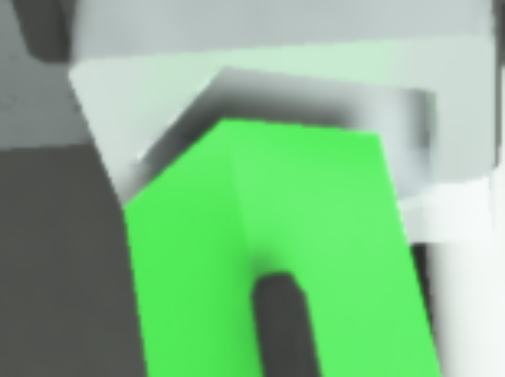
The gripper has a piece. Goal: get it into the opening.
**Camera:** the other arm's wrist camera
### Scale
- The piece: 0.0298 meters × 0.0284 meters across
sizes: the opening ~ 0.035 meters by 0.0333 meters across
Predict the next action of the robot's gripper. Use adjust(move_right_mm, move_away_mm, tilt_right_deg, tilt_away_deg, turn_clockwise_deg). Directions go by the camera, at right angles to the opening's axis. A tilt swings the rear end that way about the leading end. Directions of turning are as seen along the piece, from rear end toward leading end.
adjust(4.1, -3.0, -10, 1, -10)
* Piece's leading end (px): [261, 191]
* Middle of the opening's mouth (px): [298, 158]
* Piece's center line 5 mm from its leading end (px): [269, 228]
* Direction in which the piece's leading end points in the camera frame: [-0.18, -0.85, 0.50]
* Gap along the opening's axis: 2.6 mm
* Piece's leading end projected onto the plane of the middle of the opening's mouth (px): [262, 172]
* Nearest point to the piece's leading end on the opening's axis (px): [298, 178]
